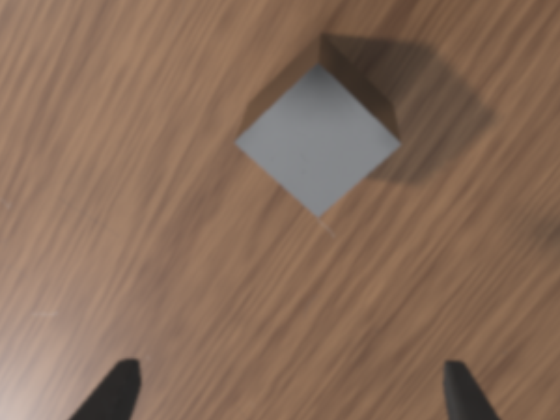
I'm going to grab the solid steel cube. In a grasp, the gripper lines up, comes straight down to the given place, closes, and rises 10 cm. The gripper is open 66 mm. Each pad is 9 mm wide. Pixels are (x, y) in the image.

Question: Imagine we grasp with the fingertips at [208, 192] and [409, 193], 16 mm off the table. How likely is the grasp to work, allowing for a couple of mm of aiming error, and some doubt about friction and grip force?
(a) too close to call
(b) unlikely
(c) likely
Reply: b
